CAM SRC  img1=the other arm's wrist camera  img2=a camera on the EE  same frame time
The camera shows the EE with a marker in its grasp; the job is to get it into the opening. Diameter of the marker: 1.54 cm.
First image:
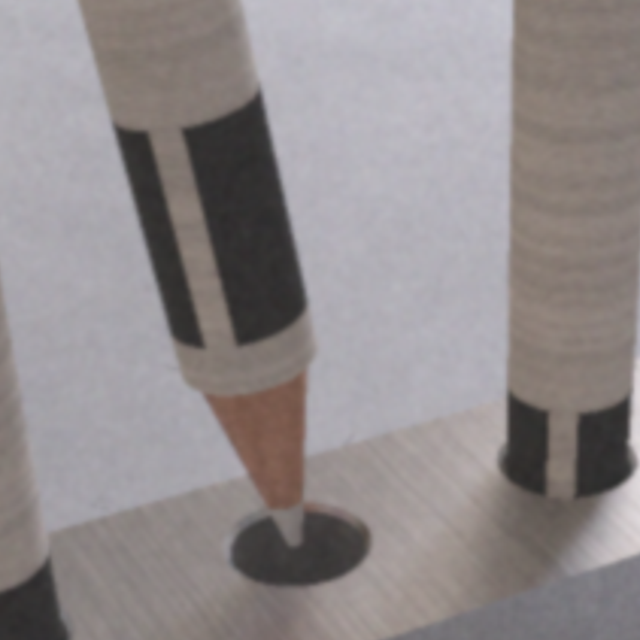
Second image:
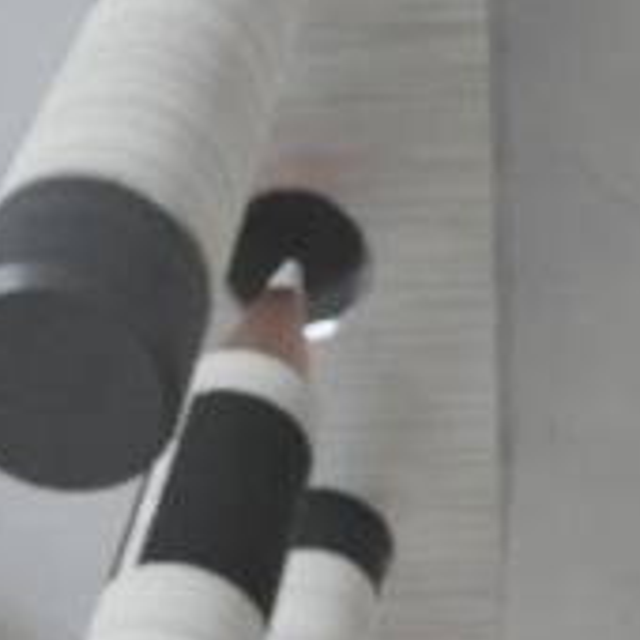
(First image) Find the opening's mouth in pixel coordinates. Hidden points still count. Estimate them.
[297, 543]
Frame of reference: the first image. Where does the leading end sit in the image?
[295, 542]
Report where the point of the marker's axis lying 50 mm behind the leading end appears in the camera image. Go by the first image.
[193, 133]
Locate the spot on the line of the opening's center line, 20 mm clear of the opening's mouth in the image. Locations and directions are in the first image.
[286, 394]
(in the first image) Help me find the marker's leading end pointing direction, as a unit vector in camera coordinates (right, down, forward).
[0.16, 0.75, 0.64]
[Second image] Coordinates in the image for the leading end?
[292, 268]
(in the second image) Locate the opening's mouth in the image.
[292, 264]
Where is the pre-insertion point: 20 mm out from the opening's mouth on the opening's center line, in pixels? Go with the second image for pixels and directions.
[268, 361]
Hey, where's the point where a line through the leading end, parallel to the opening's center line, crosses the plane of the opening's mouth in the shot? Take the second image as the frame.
[292, 266]
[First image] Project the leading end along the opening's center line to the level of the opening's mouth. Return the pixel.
[295, 544]
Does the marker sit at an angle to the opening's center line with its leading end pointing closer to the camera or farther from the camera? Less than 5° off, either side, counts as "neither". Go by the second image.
closer
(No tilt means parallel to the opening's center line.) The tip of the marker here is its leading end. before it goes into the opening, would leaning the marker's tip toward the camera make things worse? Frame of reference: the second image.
yes
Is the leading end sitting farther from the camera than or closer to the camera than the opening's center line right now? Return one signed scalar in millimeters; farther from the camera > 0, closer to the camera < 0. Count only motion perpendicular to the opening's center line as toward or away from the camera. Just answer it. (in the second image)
0
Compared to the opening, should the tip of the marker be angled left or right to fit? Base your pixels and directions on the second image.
Left.
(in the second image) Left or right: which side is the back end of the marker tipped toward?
Left
